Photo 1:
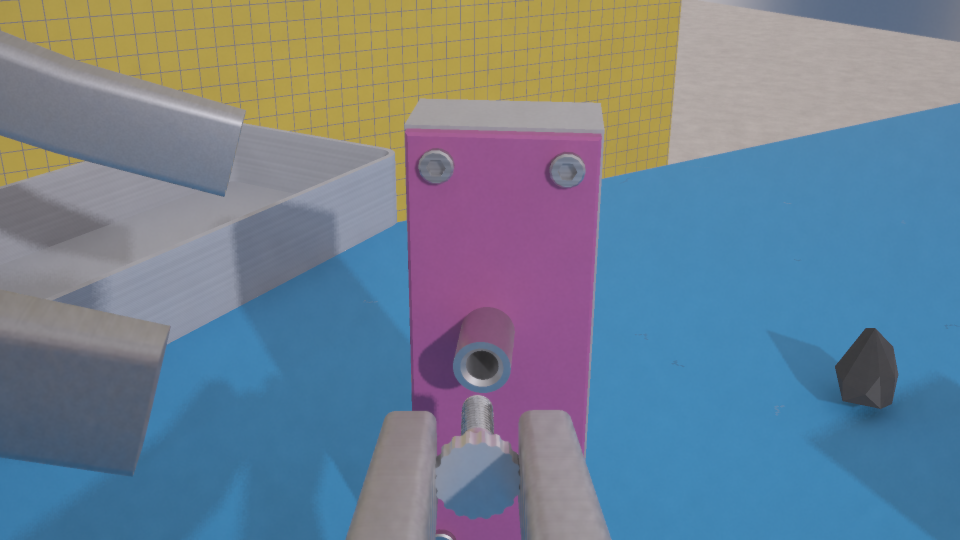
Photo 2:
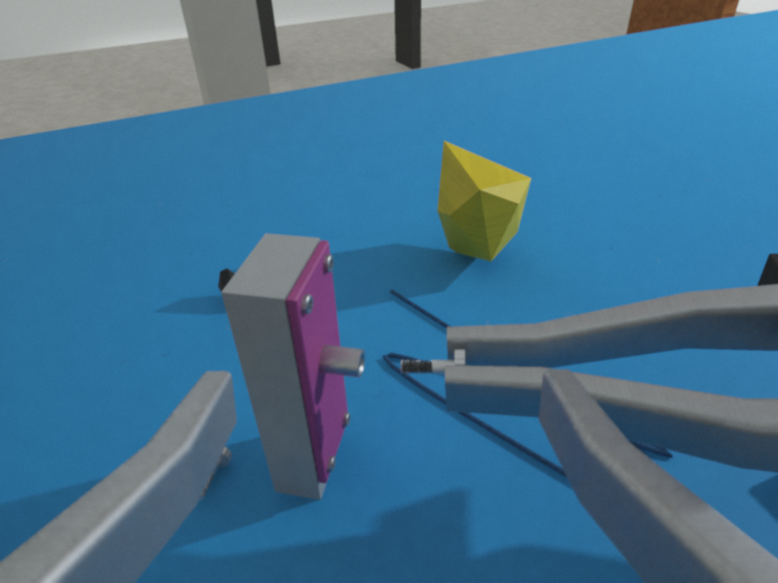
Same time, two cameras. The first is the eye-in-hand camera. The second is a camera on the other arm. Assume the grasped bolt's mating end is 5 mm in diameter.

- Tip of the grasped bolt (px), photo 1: (477,408)
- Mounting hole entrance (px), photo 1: (481,367)
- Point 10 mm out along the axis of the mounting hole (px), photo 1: (476,398)
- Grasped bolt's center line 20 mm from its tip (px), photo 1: (477,476)
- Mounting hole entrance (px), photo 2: (361,363)
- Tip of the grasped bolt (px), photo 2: (401,366)
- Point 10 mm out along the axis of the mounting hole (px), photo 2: (390,367)
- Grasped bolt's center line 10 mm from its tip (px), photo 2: (430,366)
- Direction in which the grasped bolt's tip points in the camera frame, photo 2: [-0.99, 0.01, 0.15]
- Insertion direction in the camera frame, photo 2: [-0.98, -0.10, 0.18]
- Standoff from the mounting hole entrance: 13.9 mm
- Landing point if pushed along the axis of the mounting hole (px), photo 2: (361,361)
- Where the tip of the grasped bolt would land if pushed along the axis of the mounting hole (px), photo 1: (484,365)
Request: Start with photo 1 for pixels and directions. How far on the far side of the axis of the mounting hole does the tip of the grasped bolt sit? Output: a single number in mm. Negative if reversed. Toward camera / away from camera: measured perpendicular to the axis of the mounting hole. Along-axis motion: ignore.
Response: -0.5
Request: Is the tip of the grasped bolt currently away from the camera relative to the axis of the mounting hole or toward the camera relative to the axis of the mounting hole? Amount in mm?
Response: Toward, 0.5 mm
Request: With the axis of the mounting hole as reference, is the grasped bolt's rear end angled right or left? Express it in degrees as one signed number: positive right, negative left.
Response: +4
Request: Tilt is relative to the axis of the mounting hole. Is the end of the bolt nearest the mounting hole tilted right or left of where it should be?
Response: left
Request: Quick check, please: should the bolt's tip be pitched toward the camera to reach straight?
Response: Yes
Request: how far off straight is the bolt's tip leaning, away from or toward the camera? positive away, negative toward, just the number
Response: +5°
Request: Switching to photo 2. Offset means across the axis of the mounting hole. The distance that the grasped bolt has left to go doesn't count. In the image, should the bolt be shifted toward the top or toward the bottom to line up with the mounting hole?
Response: Toward the bottom
